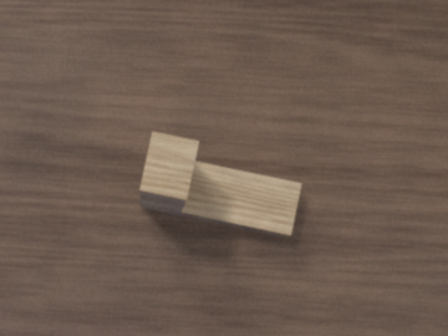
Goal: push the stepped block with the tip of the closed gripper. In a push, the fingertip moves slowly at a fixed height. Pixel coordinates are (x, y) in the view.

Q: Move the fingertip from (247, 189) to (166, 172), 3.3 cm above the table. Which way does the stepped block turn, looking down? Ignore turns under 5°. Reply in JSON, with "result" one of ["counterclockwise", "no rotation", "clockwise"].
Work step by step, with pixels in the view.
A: In the view, it goes mostly left.
The center of mass is at (196, 186). Projected to the push's height, it's at (200, 179).
The push's line passes through the center of mass.
Pushing left, through the center of mass, slides it with almost no turn.
Answer: {"result": "no rotation"}
